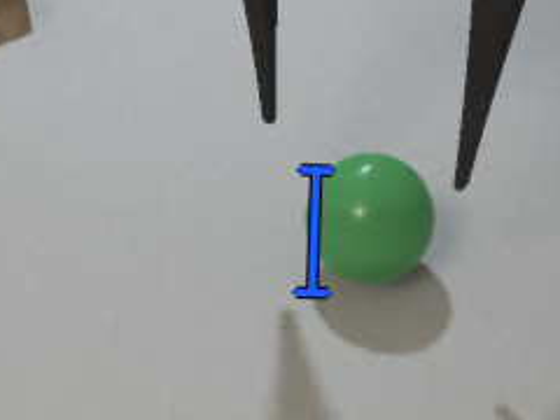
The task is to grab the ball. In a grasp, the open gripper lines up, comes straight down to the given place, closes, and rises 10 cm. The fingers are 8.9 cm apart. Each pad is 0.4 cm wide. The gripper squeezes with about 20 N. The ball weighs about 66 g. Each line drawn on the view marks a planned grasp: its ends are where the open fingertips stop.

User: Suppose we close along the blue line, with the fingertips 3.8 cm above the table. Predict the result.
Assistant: A finger catches its edge, and pushes it aside.
